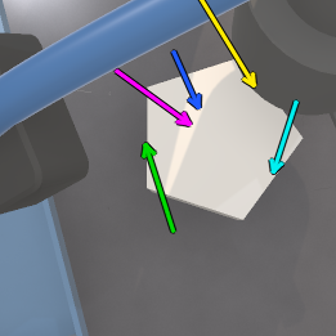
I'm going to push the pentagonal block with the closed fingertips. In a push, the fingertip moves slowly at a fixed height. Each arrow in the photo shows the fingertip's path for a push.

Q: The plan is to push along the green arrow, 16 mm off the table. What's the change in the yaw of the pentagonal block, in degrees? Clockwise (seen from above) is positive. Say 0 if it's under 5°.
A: 36
